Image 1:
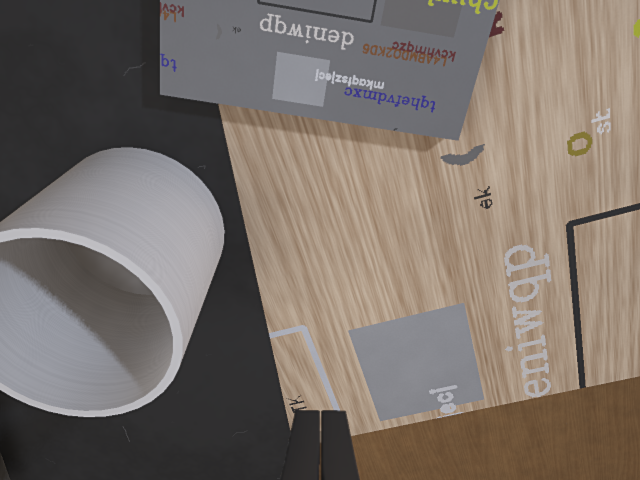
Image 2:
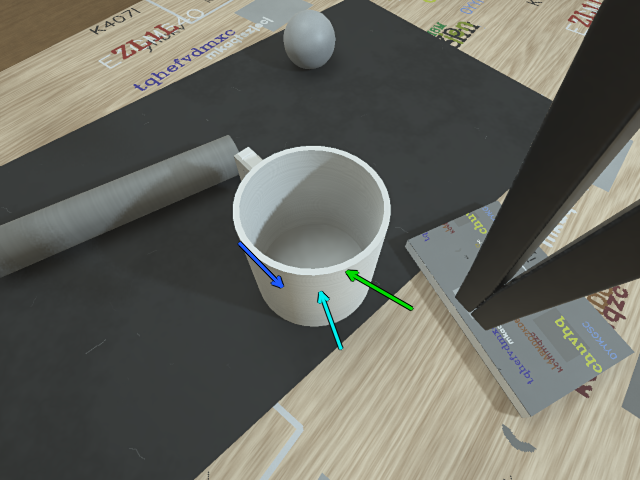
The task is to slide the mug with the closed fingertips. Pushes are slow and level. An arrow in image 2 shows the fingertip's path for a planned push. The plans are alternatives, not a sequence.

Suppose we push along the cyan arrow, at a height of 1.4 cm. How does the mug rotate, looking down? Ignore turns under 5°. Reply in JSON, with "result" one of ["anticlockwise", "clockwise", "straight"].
{"result": "straight"}

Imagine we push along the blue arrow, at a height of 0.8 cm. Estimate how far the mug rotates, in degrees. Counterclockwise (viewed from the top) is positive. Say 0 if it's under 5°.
38
